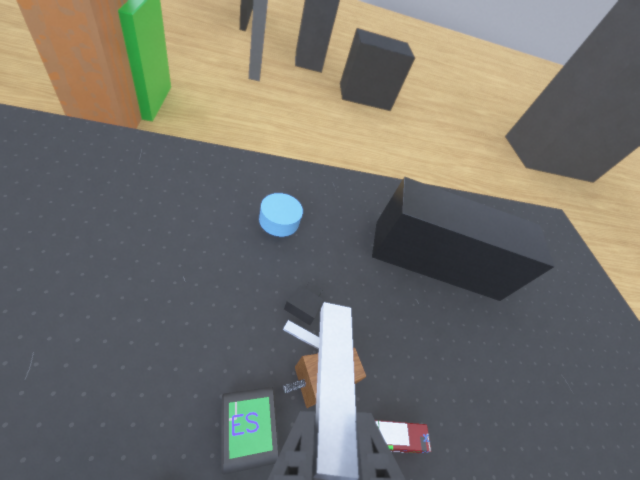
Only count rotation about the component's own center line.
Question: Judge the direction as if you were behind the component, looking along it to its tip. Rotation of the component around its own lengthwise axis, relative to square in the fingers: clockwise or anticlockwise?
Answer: Clockwise
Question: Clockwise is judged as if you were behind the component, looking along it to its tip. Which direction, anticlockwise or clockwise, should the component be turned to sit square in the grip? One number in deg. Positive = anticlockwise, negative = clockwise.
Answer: 16
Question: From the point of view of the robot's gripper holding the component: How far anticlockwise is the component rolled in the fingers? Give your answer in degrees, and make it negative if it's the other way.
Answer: -16
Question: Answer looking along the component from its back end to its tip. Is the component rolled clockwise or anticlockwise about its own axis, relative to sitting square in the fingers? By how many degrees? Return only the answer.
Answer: 16 degrees clockwise
